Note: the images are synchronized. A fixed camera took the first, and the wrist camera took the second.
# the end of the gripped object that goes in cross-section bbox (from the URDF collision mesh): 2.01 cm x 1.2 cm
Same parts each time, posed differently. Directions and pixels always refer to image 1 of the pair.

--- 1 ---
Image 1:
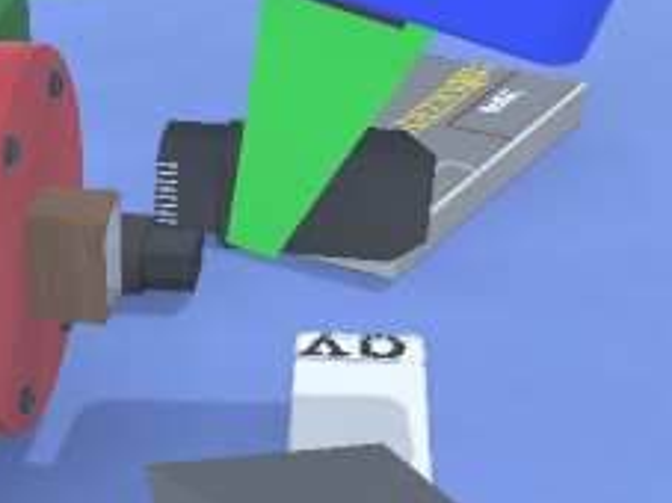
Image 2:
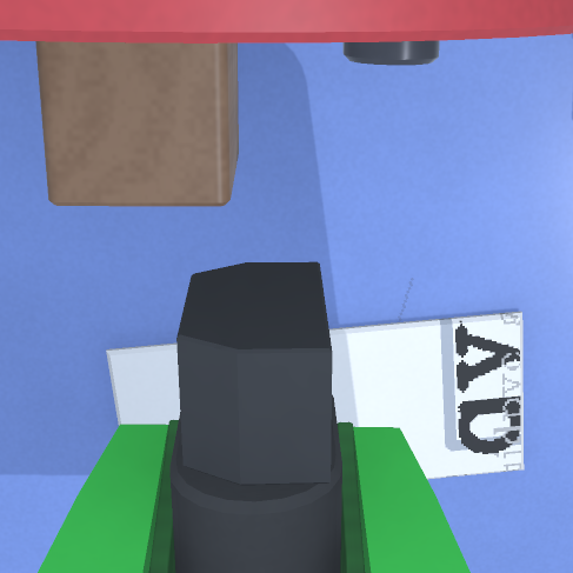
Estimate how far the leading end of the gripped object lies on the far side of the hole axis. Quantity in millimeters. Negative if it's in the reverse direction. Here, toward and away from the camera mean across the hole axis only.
2.7
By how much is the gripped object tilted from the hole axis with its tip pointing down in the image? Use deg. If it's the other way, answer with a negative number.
-1
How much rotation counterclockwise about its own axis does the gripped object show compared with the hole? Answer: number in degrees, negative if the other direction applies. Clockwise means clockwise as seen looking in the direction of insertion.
0
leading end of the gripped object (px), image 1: (161, 179)
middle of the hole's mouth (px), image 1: (113, 257)
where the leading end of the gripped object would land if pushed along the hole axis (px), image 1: (122, 177)
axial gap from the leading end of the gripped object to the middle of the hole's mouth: 7.8 mm

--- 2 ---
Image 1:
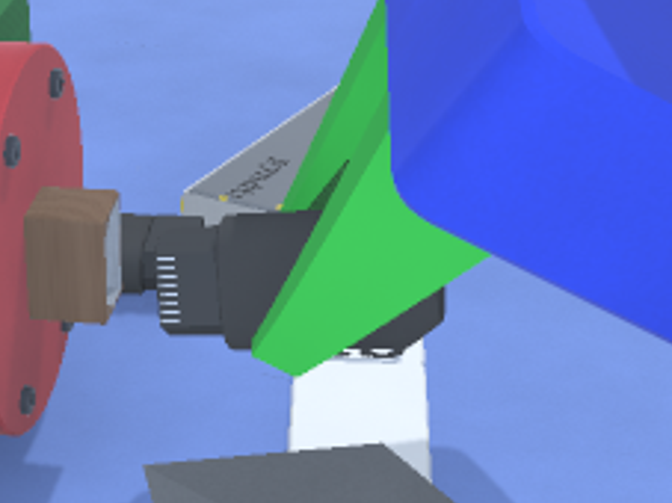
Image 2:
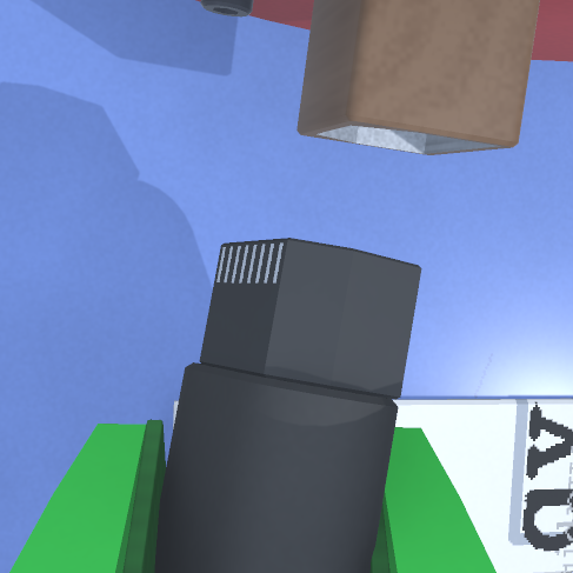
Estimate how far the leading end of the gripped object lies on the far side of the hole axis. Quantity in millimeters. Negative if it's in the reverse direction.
-5.0
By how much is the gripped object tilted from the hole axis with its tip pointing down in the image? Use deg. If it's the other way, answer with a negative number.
6
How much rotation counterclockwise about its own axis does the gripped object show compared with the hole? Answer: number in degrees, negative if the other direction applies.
-16
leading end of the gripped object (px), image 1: (165, 284)
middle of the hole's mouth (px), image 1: (113, 257)
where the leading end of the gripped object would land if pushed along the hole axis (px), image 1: (106, 279)
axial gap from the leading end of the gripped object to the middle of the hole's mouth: 11.7 mm

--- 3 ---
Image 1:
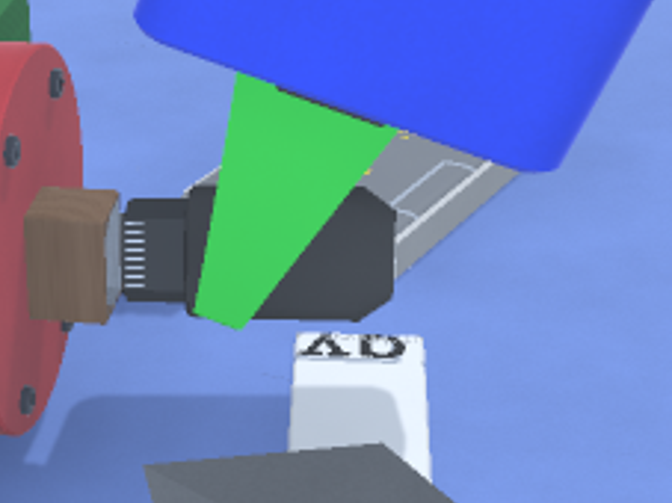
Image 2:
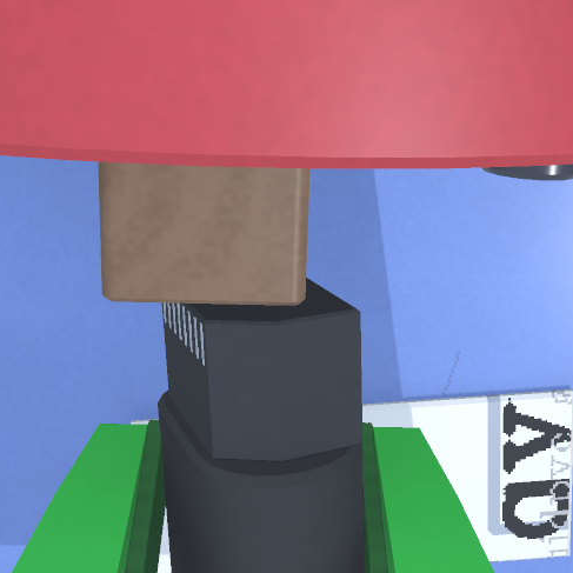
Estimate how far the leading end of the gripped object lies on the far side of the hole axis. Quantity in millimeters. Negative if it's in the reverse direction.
2.6
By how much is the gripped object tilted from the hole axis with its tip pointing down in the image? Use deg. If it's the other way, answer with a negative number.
3
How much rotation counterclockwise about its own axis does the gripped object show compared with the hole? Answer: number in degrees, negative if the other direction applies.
-21
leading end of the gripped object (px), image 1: (127, 250)
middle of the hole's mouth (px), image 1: (113, 257)
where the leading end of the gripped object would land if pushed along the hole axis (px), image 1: (116, 250)
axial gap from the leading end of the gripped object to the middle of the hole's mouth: 2.2 mm

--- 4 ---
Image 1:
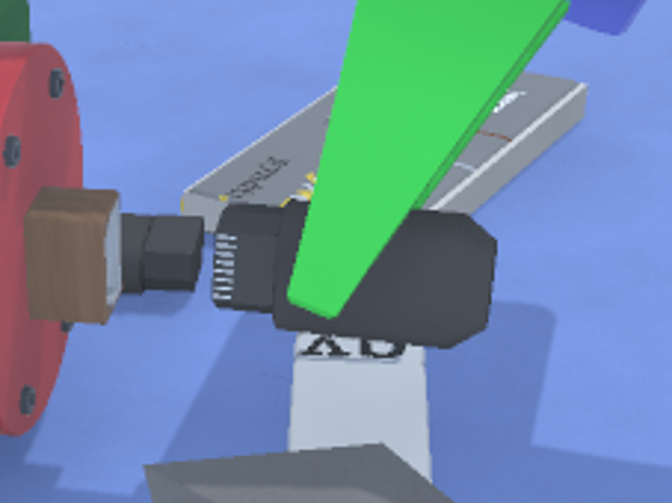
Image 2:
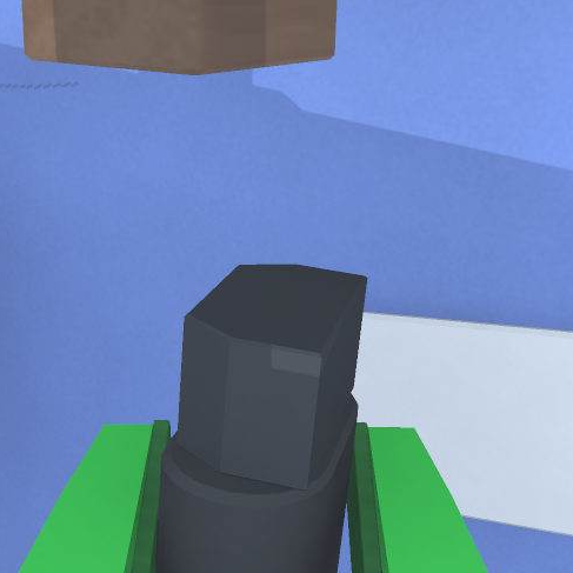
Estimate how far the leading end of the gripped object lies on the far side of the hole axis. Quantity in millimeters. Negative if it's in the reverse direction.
7.4
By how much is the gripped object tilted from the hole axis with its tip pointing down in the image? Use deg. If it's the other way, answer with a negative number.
-2
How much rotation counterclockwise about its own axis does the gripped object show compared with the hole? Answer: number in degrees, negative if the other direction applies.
-12
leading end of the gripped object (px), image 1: (219, 258)
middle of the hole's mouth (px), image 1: (113, 257)
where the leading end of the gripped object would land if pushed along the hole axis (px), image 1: (121, 251)
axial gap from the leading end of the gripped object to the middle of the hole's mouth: 19.7 mm

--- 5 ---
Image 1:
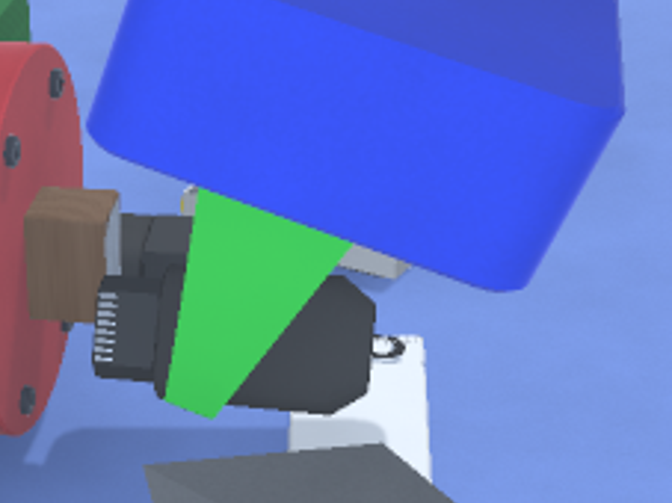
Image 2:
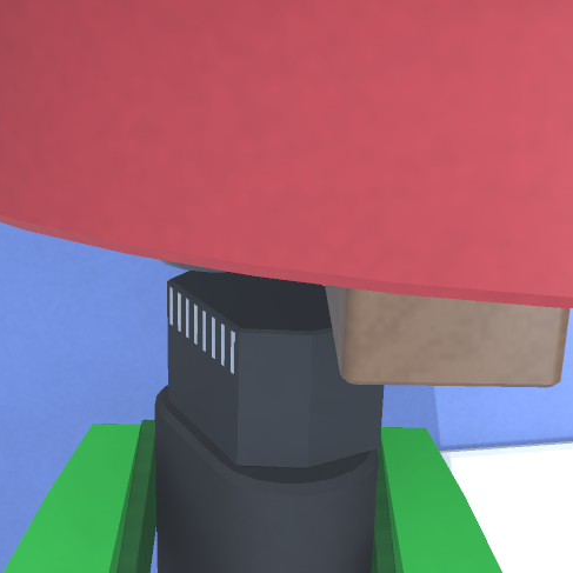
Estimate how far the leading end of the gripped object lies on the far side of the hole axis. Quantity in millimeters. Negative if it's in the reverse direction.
-7.1
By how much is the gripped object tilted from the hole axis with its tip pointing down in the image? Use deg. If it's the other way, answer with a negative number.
0
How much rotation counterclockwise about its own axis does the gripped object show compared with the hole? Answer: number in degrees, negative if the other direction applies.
-29
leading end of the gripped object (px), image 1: (100, 325)
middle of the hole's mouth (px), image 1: (113, 257)
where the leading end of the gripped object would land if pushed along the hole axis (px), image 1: (99, 325)
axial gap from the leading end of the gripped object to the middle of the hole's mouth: 0.2 mm
